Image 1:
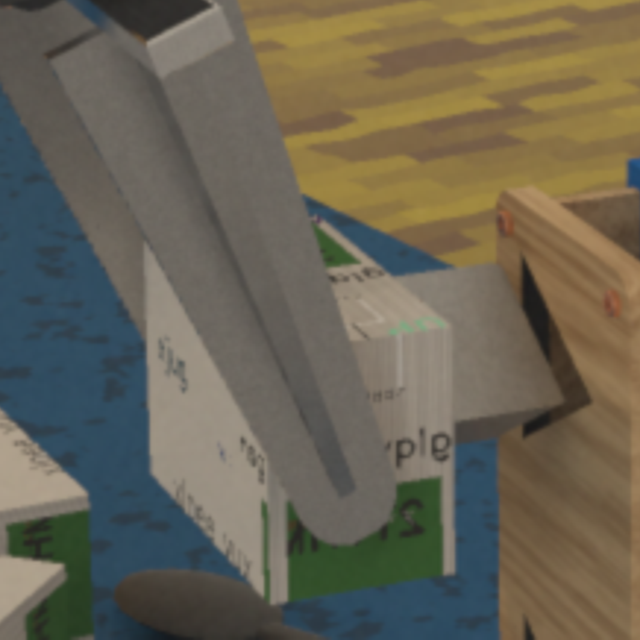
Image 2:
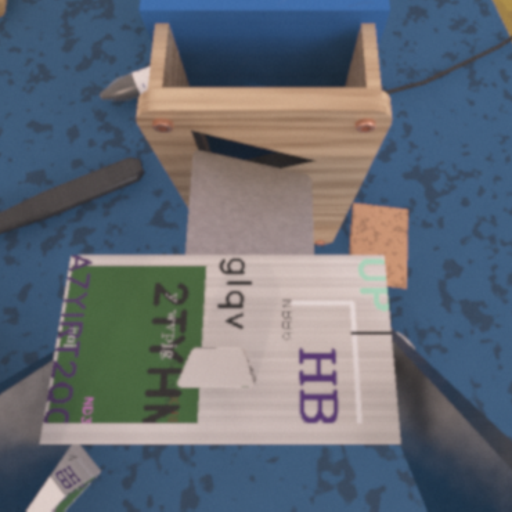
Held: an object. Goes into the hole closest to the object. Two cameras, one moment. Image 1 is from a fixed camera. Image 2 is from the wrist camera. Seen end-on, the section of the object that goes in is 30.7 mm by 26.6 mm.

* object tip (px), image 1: (523, 367)
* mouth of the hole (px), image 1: (545, 363)
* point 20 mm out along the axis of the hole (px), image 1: (431, 381)
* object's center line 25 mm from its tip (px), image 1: (380, 389)
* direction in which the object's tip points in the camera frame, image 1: [0.94, -0.11, 0.34]
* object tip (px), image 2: (240, 174)
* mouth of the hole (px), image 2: (240, 160)
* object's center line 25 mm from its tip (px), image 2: (236, 277)
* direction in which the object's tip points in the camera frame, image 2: [0.00, -0.93, 0.36]
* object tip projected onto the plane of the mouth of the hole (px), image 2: (240, 160)
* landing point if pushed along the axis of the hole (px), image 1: (545, 363)
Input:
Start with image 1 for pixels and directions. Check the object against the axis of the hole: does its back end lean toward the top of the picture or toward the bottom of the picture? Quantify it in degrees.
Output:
0°
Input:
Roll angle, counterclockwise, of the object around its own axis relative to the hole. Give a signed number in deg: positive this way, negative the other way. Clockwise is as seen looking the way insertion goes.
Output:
0
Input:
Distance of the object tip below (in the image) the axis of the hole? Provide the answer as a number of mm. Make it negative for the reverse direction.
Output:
0.0
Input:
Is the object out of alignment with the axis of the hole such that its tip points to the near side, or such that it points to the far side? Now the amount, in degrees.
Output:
0°
